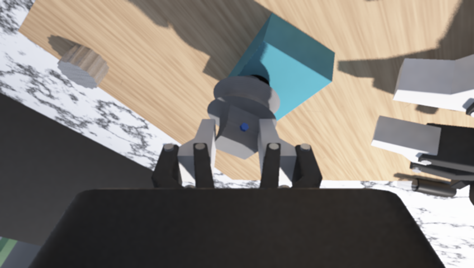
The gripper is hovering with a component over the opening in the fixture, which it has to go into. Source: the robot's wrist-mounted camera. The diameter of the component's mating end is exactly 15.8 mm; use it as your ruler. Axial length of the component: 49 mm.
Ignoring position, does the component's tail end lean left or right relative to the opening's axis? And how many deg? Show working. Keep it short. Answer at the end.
Tip at (250, 83)
30 mm back along its center line: (240, 121)
If it were straight, that would be at (238, 120)
The difference has a component of 2.2 px right
At about 1.67 px/mm, that's 2.2 / 1.67 = 1.3 mm
Its tail end leans asin(1.3 / 30) = 2° that way, so its tip points left
So: 2° right
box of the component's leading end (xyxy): [239, 75, 261, 90]
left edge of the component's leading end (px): (239, 80)
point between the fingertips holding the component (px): (236, 131)
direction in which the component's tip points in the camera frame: [0.22, -0.86, 0.47]
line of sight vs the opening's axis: 49°
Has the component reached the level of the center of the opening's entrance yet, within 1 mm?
yes
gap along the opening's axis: 0.4 mm
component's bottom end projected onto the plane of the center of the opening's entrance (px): (250, 82)
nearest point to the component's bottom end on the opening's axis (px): (256, 84)
